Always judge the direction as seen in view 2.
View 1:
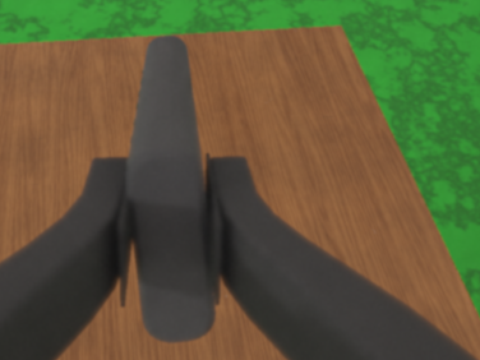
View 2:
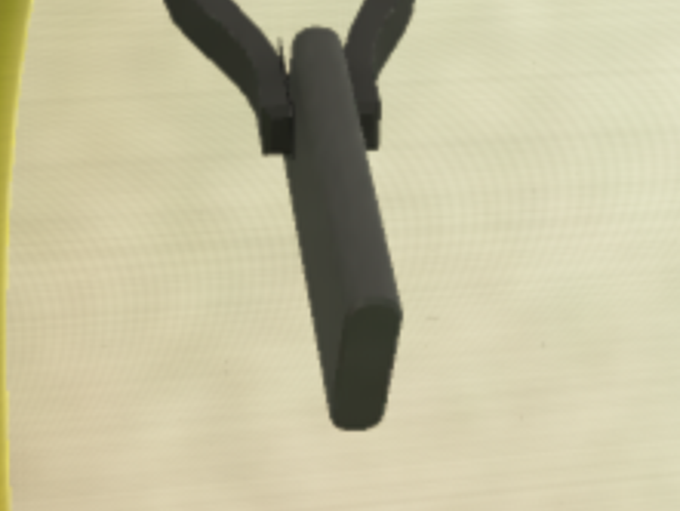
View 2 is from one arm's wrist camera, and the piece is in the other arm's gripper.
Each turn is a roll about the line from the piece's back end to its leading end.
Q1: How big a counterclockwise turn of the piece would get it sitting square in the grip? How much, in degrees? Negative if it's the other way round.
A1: 5
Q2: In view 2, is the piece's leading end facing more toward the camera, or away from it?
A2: toward
